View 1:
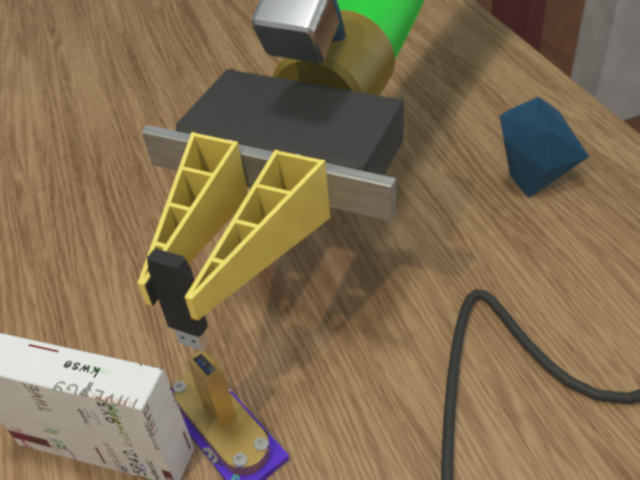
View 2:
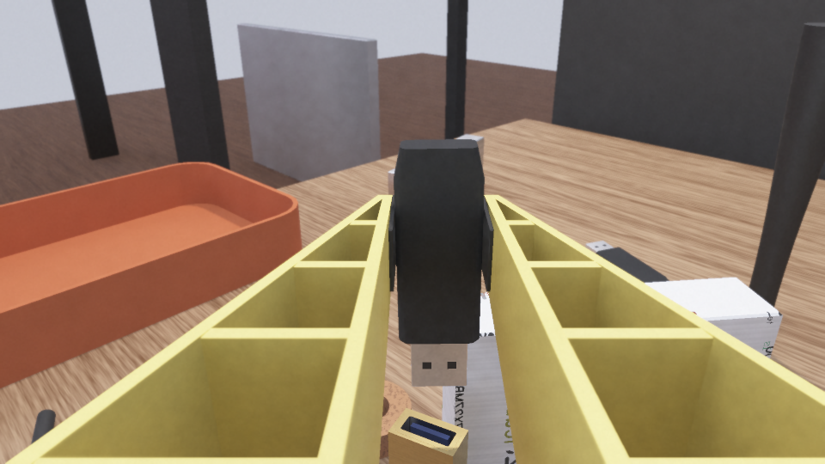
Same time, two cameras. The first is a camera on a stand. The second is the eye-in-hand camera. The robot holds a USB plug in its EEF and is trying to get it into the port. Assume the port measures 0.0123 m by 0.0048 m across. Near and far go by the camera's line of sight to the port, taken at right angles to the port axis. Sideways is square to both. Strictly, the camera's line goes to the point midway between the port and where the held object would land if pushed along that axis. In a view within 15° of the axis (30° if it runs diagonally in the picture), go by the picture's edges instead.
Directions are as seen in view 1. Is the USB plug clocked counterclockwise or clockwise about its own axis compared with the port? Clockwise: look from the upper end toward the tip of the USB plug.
counterclockwise

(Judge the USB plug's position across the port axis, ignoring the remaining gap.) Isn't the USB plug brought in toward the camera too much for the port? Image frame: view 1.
No

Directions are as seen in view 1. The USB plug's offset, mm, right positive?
-2 mm

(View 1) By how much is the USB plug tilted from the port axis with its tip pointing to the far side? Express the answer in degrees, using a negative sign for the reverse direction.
0.9

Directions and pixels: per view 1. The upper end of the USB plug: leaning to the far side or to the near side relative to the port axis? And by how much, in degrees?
0.9° to the near side

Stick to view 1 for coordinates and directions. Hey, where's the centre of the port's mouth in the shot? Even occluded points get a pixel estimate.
(204, 364)

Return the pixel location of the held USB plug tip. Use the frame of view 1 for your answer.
(193, 343)

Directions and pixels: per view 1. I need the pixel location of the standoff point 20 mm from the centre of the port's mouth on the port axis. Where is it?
(195, 336)

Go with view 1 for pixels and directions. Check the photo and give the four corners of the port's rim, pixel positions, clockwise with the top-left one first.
(192, 358), (201, 353), (216, 369), (207, 376)

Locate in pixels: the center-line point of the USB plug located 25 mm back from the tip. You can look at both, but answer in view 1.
(181, 306)

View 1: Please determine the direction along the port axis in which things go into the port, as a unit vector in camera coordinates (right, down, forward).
[0.08, 0.71, 0.70]

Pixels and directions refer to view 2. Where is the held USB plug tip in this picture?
(438, 380)

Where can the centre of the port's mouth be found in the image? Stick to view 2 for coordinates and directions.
(428, 430)

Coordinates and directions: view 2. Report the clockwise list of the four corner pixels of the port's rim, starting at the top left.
(409, 415), (456, 433), (448, 447), (399, 428)

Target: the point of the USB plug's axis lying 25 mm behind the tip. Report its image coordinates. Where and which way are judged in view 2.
(438, 280)

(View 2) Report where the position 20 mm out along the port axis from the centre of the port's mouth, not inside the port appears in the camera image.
(428, 359)

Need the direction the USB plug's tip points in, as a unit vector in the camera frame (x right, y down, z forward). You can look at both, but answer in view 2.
[0.01, 0.92, 0.40]

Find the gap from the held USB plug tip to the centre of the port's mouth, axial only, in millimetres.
14

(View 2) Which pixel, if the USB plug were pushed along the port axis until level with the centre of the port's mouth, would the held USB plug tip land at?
(438, 430)

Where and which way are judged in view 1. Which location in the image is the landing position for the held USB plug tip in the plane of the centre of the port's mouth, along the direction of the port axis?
(200, 363)

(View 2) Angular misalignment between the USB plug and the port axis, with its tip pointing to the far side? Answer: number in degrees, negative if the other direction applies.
-0.5

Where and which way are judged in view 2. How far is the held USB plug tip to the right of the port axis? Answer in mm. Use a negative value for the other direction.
2
